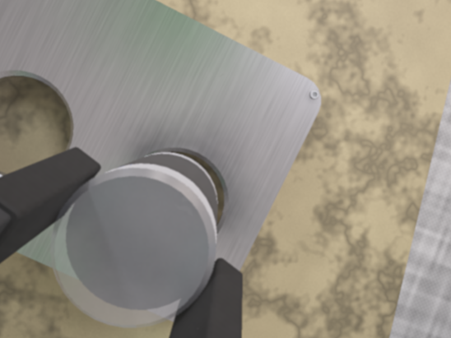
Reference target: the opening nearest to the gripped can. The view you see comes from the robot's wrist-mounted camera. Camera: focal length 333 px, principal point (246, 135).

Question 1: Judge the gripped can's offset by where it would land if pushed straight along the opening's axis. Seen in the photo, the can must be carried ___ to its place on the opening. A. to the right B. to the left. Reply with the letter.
A

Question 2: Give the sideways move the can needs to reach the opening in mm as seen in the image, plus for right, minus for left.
+2.3 mm

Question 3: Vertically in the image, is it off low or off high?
High
